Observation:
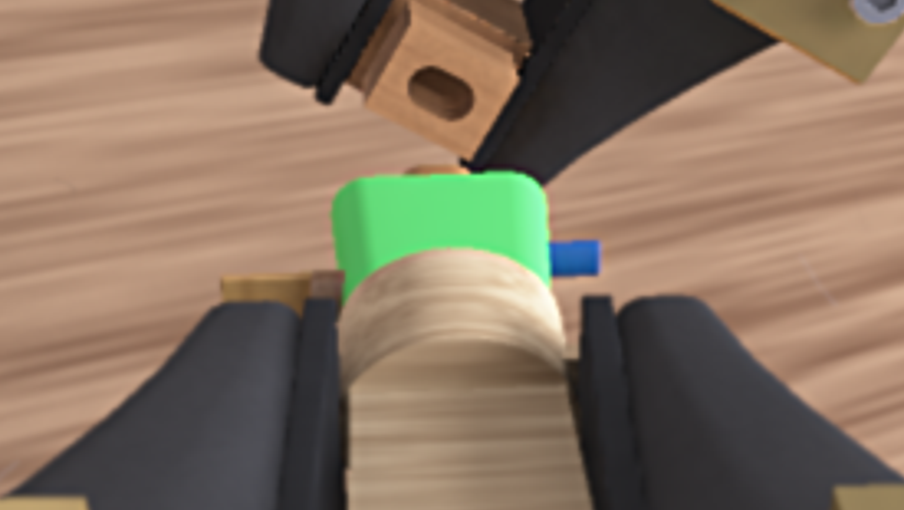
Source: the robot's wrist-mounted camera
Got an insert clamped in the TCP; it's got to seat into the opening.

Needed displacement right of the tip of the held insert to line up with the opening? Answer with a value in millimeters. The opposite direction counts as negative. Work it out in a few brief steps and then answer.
Tip at (435, 184), opening at (441, 93)
Gap along the axis ≈ 20.7 mm
Pushed straight in, it lands at (427, 97)
Its miss has a component of 14.2 px left
Scale that way ≈ 10.59 px/mm
Offset = 14.2 / 10.59 = 1.3 mm
=> 1.3

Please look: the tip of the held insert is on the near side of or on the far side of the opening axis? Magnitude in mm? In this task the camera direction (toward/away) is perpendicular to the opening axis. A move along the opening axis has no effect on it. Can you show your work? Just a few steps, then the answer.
Tip at (435, 184), opening at (441, 93)
Gap along the axis ≈ 20.7 mm
Pushed straight in, it lands at (427, 97)
Its miss has a component of 2.1 px to the far side
Scale that way ≈ 10.04 px/mm
Offset = 2.1 / 10.04 = 0.2 mm
=> Far side, 0.2 mm

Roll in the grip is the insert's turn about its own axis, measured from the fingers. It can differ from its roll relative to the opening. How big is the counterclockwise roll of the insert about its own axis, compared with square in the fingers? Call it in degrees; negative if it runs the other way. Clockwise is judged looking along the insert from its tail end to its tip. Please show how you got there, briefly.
Across its tip, its midline runs from (402, 185) to (468, 183)
Square in the fingers, that would run from (402, 185) to (468, 183)
So it's rolled about 0°
=> 0

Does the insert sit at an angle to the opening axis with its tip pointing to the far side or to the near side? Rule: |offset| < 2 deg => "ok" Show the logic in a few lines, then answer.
Tip at (435, 184)
30 mm back along its center line: (452, 360)
If it were straight, that would be at (452, 360)
The difference has a component of 0.0 px to the near side
At about 12.92 px/mm, that's 0.0 / 12.92 = 0.0 mm
Its tail end leans asin(0.0 / 30) = 0° that way
=> ok

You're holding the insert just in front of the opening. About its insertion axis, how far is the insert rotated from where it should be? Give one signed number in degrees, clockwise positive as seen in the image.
-30°

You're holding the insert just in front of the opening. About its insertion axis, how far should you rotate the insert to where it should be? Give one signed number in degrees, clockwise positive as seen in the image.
+30°
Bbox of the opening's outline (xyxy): [407, 66, 474, 121]
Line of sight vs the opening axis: 20 deg
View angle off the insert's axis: 23 deg
